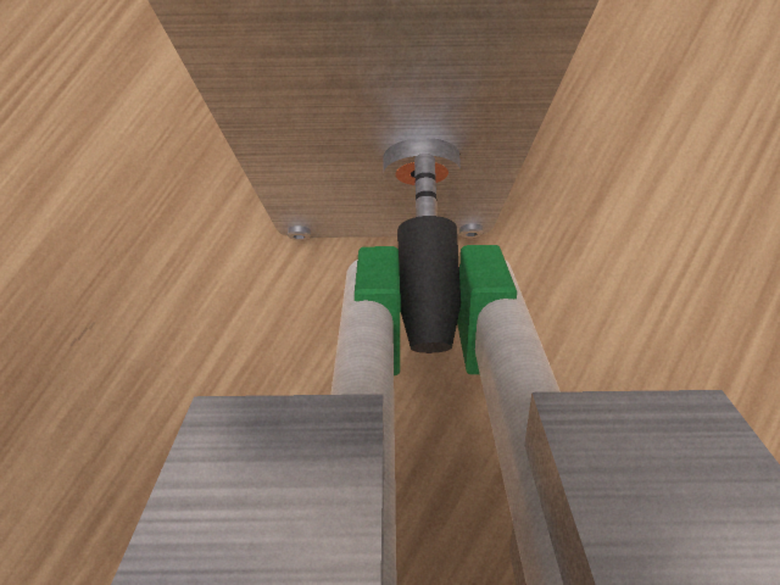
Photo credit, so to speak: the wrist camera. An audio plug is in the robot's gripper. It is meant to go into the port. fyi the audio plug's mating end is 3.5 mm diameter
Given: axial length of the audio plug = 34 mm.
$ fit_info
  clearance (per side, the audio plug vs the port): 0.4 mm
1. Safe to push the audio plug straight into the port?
No. Swing the audio plug's tail end 5.9° farther from the camera, pivoting on its leading end. Move the audio plug 1 mm left and 7 mm farther from the camera. Then slide it straight in.
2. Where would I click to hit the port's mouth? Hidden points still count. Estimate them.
[421, 173]
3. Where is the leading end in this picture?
[424, 156]
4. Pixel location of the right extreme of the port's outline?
[433, 173]
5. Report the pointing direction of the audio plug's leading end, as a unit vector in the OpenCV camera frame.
[-0.01, -0.94, 0.35]
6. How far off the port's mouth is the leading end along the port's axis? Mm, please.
0 mm
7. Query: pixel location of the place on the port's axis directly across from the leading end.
[421, 175]
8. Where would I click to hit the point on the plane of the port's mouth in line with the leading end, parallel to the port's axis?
[424, 155]
